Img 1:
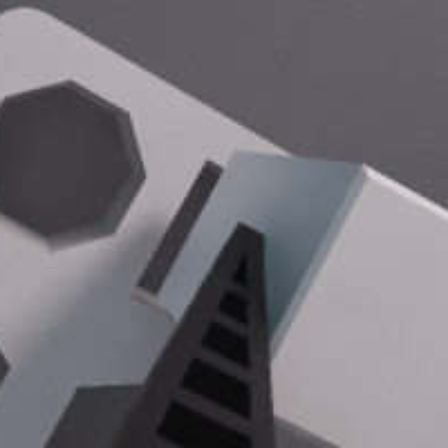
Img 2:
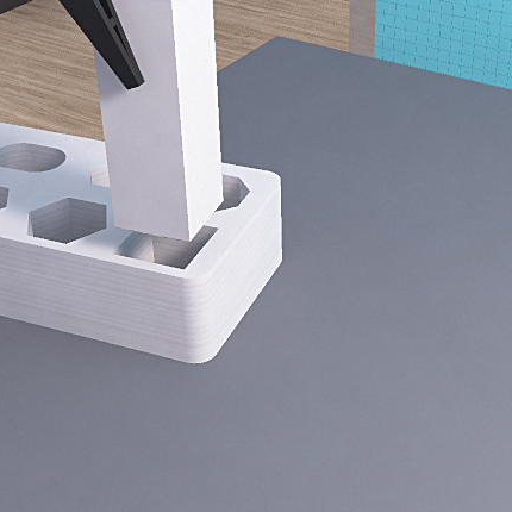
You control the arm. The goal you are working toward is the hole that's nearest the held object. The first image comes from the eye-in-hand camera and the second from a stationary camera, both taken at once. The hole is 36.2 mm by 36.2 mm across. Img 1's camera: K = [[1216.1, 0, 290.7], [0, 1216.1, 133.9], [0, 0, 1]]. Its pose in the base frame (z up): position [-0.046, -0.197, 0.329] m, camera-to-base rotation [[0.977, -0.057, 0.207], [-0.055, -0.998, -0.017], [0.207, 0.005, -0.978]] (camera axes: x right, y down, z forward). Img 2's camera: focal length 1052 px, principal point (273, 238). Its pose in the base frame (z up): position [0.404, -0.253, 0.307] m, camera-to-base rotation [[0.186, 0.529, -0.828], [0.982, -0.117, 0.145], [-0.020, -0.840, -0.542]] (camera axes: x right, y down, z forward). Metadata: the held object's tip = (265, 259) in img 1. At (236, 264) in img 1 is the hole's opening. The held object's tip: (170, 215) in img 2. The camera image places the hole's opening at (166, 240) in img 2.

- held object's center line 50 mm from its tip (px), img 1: (317, 288)
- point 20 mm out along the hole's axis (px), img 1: (250, 274)
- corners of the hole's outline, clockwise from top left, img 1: (207, 158), (338, 233), (264, 368), (129, 296)
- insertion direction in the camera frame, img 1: [-0.21, -0.01, 0.98]
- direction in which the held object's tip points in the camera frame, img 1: [-0.21, -0.01, 0.98]
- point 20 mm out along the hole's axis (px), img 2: (162, 203)
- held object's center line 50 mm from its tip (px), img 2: (161, 114)
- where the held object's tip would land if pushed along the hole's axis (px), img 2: (172, 245)
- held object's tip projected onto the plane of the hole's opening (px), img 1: (253, 252)

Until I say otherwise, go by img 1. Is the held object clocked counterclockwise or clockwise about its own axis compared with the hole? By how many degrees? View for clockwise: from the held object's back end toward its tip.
counterclockwise, 1.3 deg

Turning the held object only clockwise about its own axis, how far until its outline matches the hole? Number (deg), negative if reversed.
1.3

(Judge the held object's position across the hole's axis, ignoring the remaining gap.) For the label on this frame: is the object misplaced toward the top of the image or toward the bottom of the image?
Top

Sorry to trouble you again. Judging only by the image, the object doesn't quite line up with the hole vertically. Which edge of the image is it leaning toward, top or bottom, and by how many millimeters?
Top, 2.7 mm
